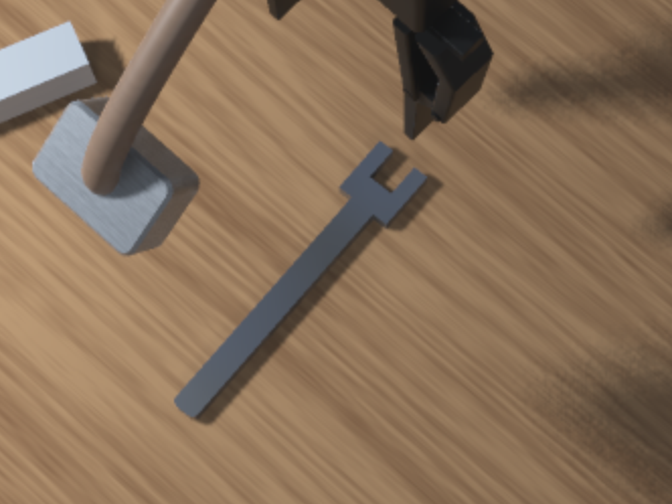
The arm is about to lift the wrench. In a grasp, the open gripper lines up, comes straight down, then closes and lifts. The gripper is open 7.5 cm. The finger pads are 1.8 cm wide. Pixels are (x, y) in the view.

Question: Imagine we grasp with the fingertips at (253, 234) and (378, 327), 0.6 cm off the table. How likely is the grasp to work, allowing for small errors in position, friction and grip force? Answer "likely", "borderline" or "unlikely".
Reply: borderline
